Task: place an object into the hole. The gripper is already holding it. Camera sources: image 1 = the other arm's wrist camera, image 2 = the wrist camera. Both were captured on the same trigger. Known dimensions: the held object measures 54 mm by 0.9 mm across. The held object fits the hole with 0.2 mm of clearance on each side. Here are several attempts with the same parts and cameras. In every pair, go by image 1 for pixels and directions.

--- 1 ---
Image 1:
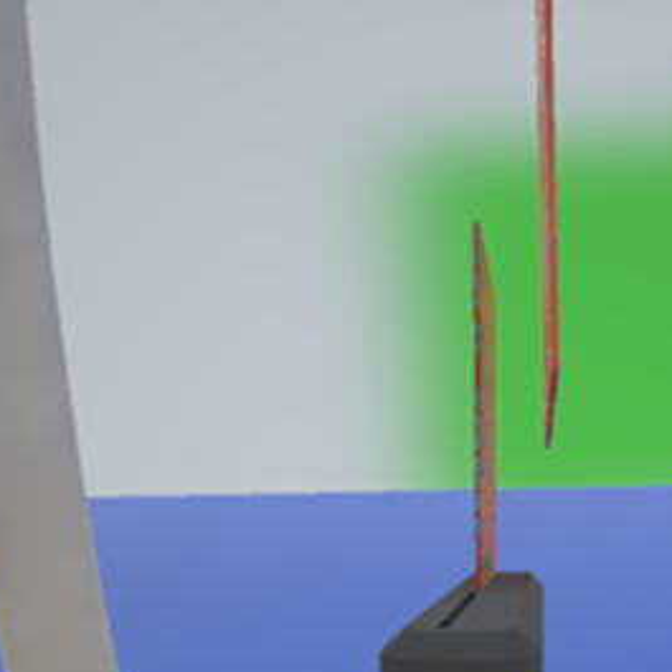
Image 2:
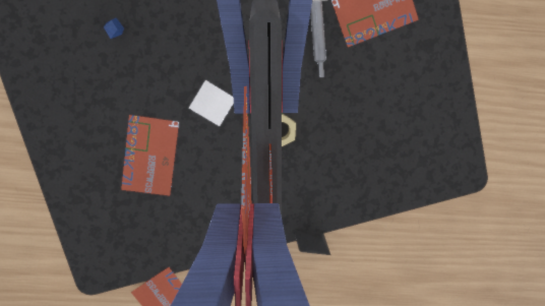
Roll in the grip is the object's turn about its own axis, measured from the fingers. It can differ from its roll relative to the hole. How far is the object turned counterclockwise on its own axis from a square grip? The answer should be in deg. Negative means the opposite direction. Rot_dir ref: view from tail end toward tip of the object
0.8

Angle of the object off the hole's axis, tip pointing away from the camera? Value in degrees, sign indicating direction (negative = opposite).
-5.9

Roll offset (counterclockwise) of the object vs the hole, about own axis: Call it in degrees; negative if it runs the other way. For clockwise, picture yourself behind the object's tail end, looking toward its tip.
0.9
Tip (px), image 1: (551, 416)

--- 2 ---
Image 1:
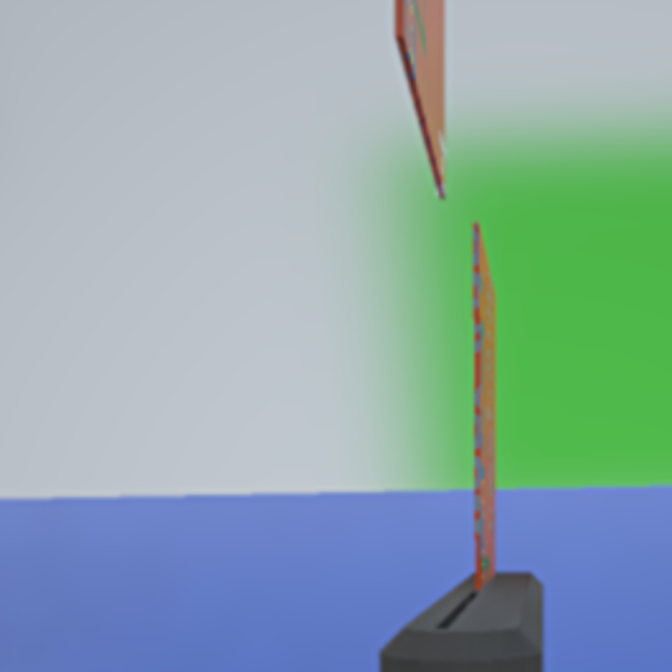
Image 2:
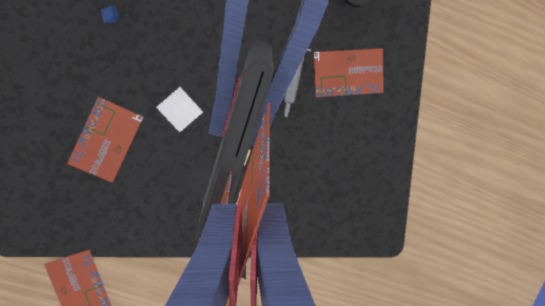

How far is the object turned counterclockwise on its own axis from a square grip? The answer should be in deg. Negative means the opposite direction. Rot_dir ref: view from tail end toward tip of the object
-17.2

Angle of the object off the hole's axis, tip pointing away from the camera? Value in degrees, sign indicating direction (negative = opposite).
-0.2

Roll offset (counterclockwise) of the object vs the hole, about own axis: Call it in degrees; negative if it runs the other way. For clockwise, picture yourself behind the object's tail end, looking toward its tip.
0.8
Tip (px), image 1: (425, 135)

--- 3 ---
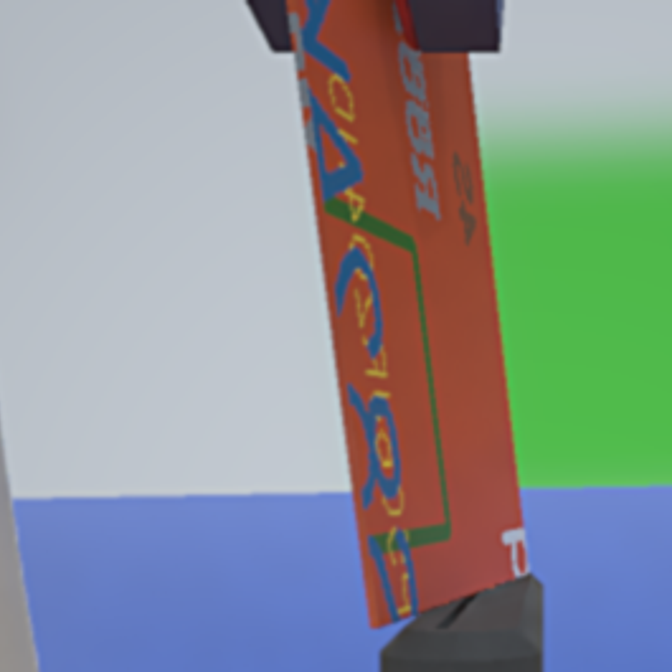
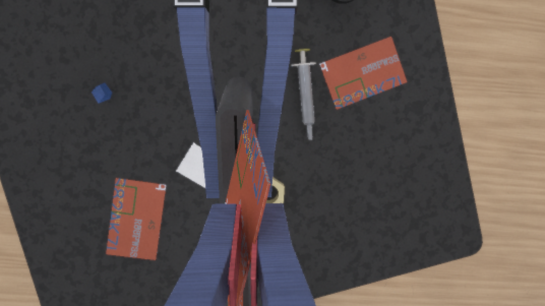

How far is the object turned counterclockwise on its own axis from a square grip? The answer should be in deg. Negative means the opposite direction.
-13.9

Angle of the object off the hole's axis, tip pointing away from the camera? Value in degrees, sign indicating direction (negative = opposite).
0.7

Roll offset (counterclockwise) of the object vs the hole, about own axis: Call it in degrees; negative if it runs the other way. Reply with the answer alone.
-14.0
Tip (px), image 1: (464, 596)
